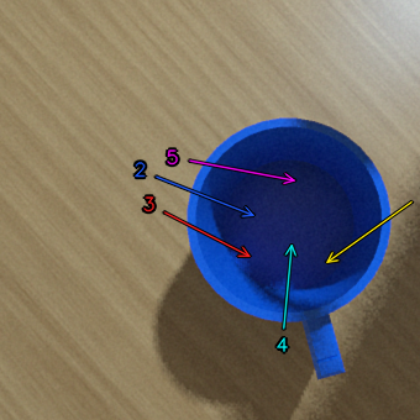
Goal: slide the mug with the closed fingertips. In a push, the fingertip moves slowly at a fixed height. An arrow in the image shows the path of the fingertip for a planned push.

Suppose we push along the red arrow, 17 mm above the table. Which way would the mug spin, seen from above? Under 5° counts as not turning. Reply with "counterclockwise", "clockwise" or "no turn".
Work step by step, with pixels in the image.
The push goes from (164, 212) to (249, 256).
In the image, it goes mostly right.
The center of mass is at (292, 233).
The push's line passes below the center of mass.
Pushing right, below the center of mass, turns it counterclockwise.
Answer: counterclockwise
